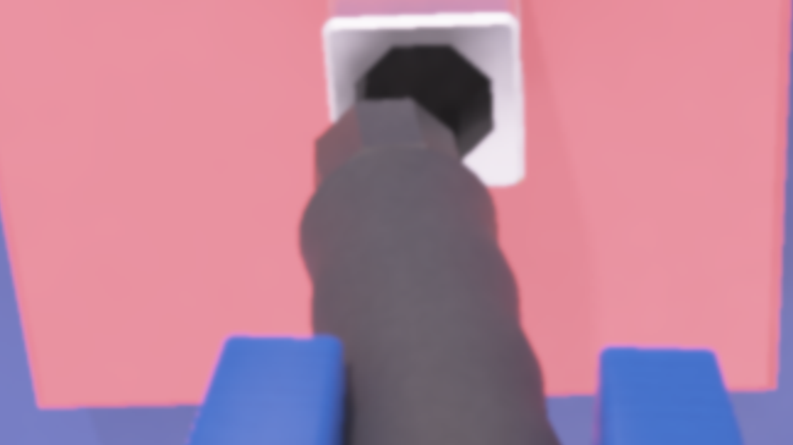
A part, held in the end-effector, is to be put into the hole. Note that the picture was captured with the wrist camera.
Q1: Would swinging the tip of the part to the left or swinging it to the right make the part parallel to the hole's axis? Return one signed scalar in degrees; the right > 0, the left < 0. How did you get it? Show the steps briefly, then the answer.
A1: Tip at (381, 156)
20 mm back along its center line: (421, 337)
If it were straight, that would be at (362, 314)
The difference has a component of 60.8 px to the right
At about 16.48 px/mm, that's 60.8 / 16.48 = 3.7 mm
Its tail end leans asin(3.7 / 20) = 11° that way, so its tip points to the left
Final answer: 11

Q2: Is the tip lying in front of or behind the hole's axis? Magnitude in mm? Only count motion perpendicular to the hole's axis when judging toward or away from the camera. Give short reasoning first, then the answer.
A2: Tip at (381, 156), hole at (425, 107)
Gap along the axis ≈ 4.7 mm
Pushed straight in, it lands at (385, 125)
Its miss has a component of 22.1 px away from the viewer
Scale that way ≈ 12.73 px/mm
Offset = 22.1 / 12.73 = 1.7 mm
Final answer: behind, 1.7 mm

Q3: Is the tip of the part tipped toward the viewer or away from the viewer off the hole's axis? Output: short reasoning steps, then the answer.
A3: Tip at (381, 156)
20 mm back along its center line: (421, 337)
If it were straight, that would be at (362, 314)
The difference has a component of 20.7 px away from the viewer
At about 13.79 px/mm, that's 20.7 / 13.79 = 1.5 mm
Its tail end leans asin(1.5 / 20) = 4° that way, so its tip points toward the viewer
Final answer: toward

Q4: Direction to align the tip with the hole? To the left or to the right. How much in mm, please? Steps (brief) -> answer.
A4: Tip at (381, 156), hole at (425, 107)
Gap along the axis ≈ 4.7 mm
Pushed straight in, it lands at (385, 125)
Its miss has a component of 37.3 px to the left
Scale that way ≈ 14.3 px/mm
Offset = 37.3 / 14.3 = 2.6 mm
Final answer: right, 2.6 mm
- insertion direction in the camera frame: [0.02, -0.54, 0.84]
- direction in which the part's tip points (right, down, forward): [-0.15, -0.61, 0.78]
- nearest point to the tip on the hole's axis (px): (422, 138)
